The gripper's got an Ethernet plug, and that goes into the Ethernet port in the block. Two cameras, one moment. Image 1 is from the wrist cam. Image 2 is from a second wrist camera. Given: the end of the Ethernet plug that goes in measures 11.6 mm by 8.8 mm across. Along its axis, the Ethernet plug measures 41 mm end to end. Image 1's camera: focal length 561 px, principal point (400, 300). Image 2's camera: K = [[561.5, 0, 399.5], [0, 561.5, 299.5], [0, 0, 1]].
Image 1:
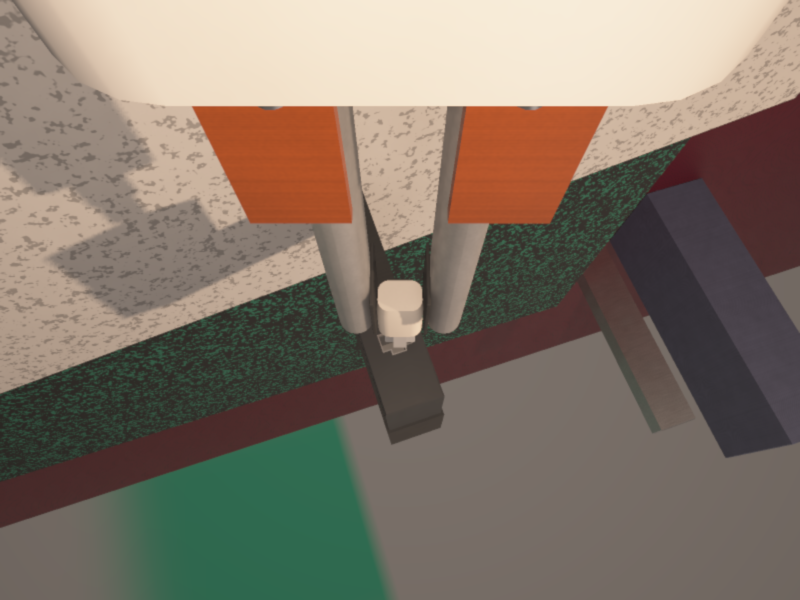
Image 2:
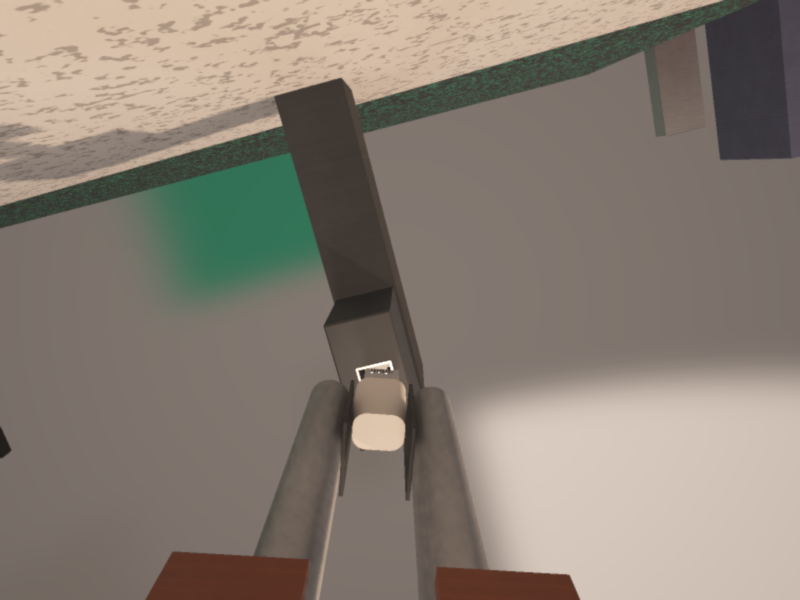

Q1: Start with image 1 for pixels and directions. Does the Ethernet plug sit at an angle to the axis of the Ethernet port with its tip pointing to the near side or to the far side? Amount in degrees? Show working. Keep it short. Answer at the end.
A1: If it were straight, the Ethernet plug would be seen about 18° from end-on
It's seen about 18° from end-on
Its rear end leans 18 - 18 = 0°
Final answer: 0°

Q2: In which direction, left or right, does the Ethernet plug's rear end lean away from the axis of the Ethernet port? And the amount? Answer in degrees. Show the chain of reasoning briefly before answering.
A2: Tip at (399, 334)
30 mm back along its center line: (399, 307)
If it were straight, that would be at (397, 308)
The difference has a component of 2.3 px right
At about 2.87 px/mm, that's 2.3 / 2.87 = 0.8 mm
Its rear end leans asin(0.8 / 30) = 2° that way, so its tip points left
Final answer: Right, 2°

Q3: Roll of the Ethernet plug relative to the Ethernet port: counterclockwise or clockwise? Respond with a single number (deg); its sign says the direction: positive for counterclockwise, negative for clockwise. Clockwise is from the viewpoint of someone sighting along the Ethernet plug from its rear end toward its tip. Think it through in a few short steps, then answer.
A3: Across its tip, its midline runs from (385, 334) to (414, 334)
Matched to the Ethernet port, that would run from (386, 338) to (413, 330)
So it's rolled about 19° clockwise
Final answer: -19

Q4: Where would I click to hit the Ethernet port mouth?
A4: (395, 339)

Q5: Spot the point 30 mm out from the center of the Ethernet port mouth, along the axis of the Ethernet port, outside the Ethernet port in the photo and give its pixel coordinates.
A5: (392, 314)

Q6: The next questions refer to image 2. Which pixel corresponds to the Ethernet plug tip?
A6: (381, 377)

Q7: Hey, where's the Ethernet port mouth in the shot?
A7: (376, 375)

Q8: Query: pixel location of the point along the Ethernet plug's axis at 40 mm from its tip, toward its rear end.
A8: (378, 430)

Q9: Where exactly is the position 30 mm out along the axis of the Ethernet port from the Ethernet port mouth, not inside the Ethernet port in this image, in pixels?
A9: (370, 411)

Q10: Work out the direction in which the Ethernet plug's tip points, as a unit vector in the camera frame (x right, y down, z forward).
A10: [-0.01, -0.24, 0.97]

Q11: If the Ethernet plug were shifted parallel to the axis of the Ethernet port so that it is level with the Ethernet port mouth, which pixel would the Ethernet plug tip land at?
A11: (381, 373)

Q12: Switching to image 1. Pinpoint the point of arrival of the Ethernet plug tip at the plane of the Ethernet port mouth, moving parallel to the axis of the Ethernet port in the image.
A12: (400, 337)

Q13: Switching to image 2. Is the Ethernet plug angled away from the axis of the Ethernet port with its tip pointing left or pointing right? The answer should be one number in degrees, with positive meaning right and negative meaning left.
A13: -1
